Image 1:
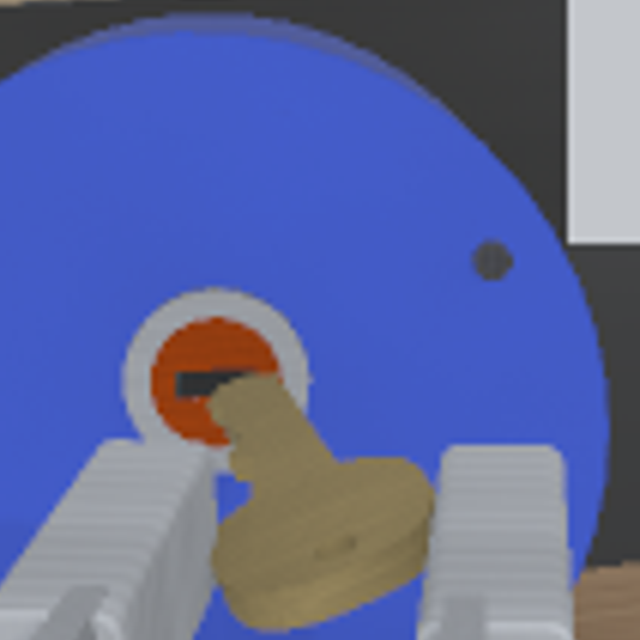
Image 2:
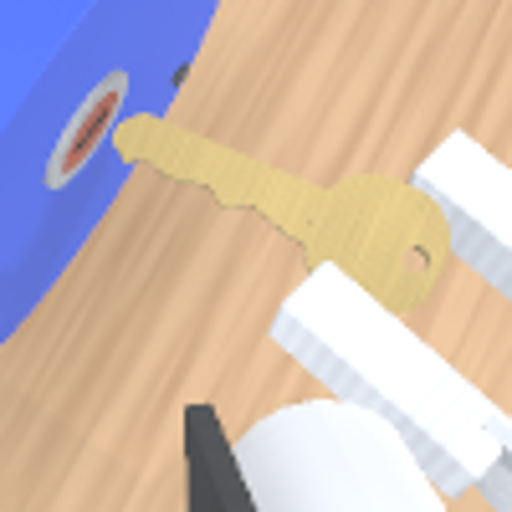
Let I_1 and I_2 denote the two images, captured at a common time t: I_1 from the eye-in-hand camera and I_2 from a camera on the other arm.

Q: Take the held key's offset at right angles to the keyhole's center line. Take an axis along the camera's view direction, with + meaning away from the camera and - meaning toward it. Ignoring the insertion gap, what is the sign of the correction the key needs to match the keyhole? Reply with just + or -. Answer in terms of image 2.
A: -
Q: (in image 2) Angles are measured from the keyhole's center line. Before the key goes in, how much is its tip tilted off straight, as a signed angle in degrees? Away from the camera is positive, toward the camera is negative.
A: -6°
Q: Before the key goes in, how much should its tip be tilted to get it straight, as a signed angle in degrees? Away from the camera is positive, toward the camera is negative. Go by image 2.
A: +6°
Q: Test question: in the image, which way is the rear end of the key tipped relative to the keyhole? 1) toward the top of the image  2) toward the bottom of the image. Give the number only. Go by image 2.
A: 1
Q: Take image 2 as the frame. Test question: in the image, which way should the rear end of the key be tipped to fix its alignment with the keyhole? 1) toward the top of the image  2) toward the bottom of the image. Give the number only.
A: 2
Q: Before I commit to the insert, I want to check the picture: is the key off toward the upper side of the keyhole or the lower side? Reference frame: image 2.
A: It's off toward the upper side in the picture.
